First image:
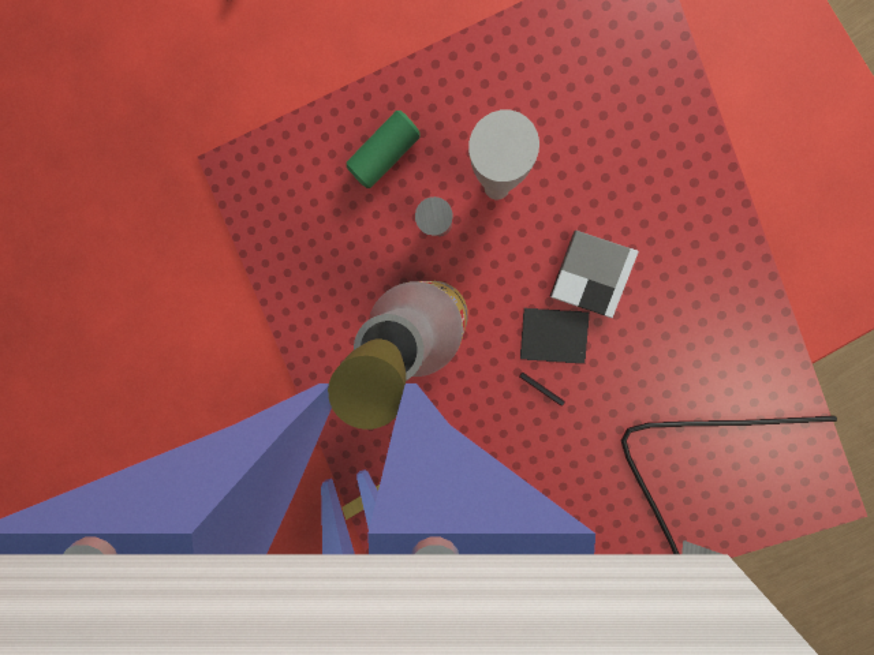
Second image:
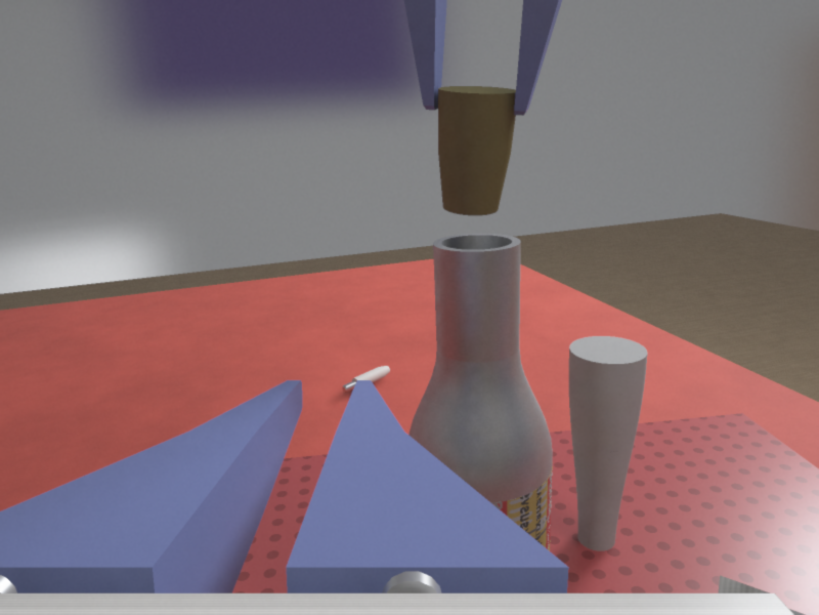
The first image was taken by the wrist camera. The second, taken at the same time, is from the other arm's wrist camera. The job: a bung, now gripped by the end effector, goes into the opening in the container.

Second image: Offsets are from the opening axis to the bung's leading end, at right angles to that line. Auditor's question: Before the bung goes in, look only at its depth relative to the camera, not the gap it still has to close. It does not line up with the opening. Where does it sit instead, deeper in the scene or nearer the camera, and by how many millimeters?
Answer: Nearer the camera, 2.2 mm
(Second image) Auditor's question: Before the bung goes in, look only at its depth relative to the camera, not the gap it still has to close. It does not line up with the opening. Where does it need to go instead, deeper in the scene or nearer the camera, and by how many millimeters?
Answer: Deeper in the scene, 2.2 mm
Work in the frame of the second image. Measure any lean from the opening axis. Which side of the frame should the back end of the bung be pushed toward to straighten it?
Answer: Left
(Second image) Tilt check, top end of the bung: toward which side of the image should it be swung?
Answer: Left
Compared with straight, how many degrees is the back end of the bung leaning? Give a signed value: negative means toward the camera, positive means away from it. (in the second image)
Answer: -7°
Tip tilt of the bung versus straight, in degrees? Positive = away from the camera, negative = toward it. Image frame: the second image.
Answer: +7°
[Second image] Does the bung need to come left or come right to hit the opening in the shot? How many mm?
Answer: Right, 1.5 mm
